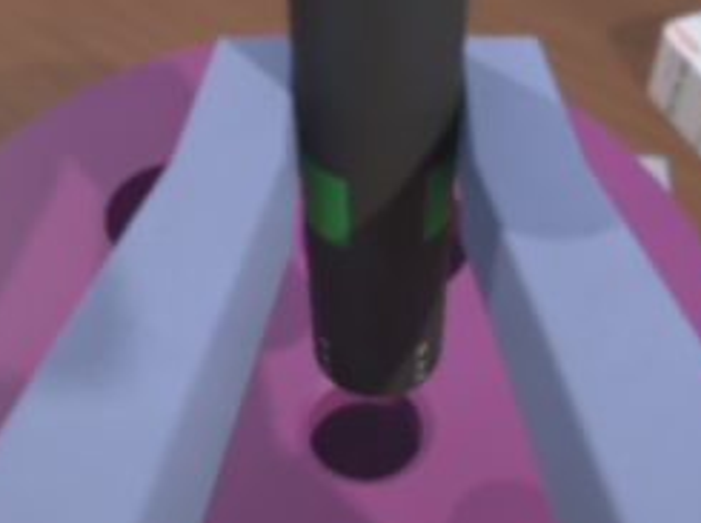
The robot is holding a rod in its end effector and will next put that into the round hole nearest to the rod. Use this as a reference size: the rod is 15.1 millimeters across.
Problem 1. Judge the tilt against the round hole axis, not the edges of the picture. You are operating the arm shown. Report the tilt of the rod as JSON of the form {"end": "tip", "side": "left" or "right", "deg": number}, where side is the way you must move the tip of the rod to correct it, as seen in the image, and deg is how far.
{"end": "tip", "side": "left", "deg": 2}

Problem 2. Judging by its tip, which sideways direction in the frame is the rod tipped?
Right

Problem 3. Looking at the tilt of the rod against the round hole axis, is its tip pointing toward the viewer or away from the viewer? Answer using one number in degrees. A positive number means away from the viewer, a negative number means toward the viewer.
-3

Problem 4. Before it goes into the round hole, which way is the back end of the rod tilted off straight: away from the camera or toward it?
The back end is tilted 3° away from the camera.
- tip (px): [377, 344]
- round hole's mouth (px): [365, 423]
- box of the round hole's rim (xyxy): [306, 374, 423, 476]
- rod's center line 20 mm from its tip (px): [377, 229]
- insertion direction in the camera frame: [-0.03, 0.69, 0.72]
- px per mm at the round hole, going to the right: 7.6
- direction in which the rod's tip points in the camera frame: [0.00, 0.73, 0.69]
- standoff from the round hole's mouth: 19.6 mm
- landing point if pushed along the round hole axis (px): [373, 424]
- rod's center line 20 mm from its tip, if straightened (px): [383, 236]
